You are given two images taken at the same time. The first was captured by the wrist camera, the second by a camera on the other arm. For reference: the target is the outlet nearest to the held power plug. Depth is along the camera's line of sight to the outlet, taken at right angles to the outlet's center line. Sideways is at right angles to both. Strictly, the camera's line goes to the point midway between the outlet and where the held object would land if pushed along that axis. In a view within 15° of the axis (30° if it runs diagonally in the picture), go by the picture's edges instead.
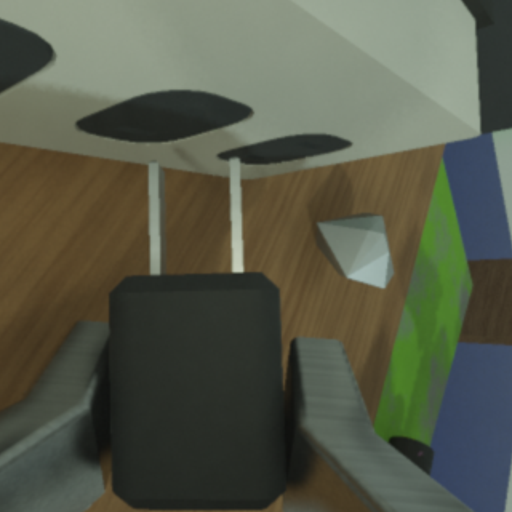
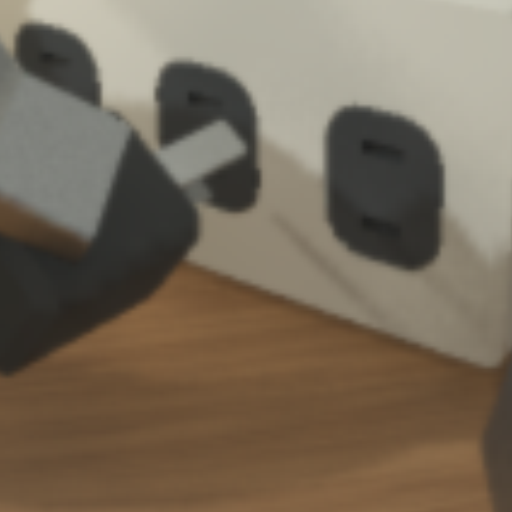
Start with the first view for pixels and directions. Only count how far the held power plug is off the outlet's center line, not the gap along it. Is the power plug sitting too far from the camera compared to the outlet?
Yes
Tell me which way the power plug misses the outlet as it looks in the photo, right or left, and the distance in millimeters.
Right, 4.7 millimeters
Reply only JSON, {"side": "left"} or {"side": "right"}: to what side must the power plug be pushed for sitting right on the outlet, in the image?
{"side": "left"}
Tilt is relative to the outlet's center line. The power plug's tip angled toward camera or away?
away
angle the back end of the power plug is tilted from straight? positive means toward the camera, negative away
+4°
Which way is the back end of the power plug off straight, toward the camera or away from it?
Toward the camera, by 4°.
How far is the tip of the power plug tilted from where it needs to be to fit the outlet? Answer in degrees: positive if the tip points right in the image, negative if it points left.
+2°
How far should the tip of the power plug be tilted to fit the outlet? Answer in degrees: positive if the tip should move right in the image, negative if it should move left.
-2°
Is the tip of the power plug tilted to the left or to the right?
The tip is tilted to the right.
